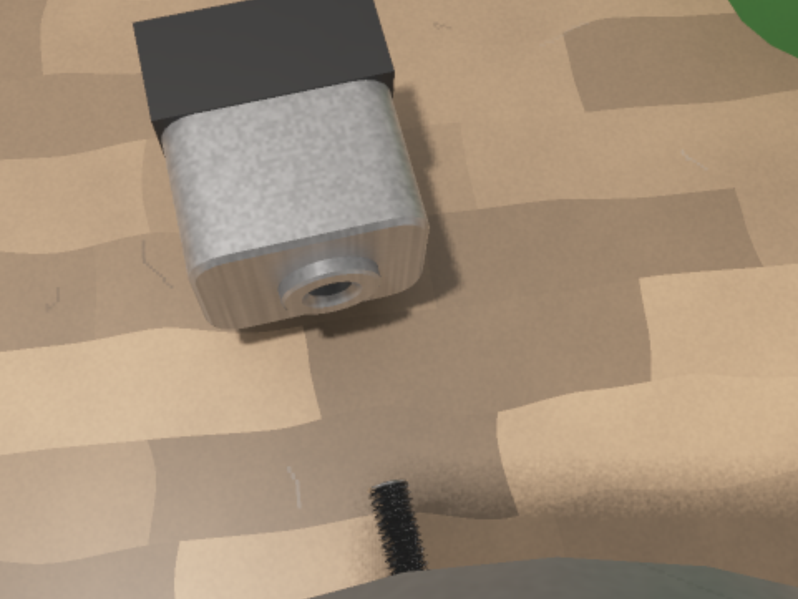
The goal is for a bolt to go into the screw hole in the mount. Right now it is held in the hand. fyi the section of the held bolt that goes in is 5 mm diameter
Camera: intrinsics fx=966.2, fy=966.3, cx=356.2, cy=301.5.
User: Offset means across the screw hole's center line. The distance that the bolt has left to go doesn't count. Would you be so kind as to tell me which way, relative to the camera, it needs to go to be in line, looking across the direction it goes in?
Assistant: Away from the camera
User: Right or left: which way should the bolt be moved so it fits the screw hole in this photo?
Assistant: left
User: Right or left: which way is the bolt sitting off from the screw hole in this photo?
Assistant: right
